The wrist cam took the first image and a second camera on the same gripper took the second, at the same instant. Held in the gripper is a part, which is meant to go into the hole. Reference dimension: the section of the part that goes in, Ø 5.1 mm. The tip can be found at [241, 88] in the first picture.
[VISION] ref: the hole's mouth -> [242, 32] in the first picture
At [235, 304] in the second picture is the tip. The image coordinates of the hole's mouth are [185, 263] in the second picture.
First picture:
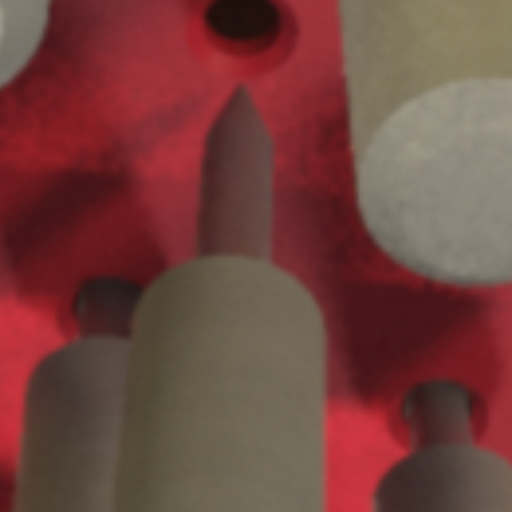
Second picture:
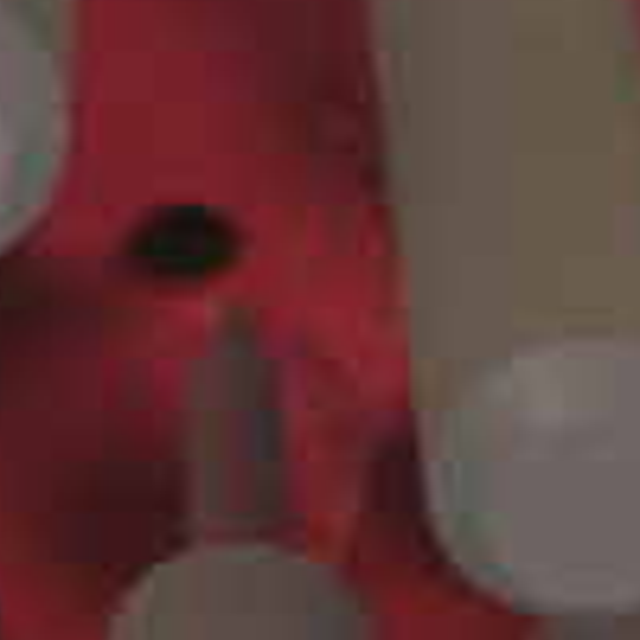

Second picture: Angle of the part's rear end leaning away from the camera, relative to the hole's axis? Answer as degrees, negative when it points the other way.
3
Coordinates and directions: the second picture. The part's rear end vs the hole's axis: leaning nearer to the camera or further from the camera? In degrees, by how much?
3° further
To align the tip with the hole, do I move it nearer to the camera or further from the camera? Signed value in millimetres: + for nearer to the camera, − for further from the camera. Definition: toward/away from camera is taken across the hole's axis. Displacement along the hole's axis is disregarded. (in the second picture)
0.6
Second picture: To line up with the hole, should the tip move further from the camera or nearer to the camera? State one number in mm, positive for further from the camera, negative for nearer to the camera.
-0.6
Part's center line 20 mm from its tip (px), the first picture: [232, 250]
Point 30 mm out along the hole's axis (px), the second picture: [188, 587]
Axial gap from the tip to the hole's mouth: 3.5 mm
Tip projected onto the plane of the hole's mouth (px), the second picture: [234, 271]
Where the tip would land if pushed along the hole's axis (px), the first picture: [240, 62]
